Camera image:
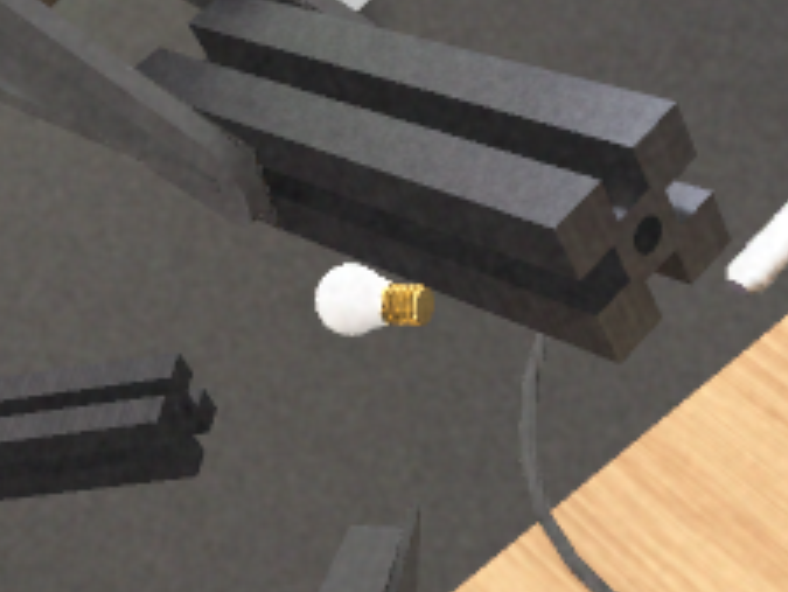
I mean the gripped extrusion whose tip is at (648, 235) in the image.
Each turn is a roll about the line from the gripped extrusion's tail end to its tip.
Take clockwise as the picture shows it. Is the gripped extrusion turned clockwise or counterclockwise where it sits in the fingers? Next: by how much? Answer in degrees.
Counterclockwise, 4°
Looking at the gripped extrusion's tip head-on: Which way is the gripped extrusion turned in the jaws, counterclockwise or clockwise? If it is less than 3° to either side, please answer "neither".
Counterclockwise
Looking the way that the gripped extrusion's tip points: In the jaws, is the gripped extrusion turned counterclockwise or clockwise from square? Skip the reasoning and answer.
Clockwise
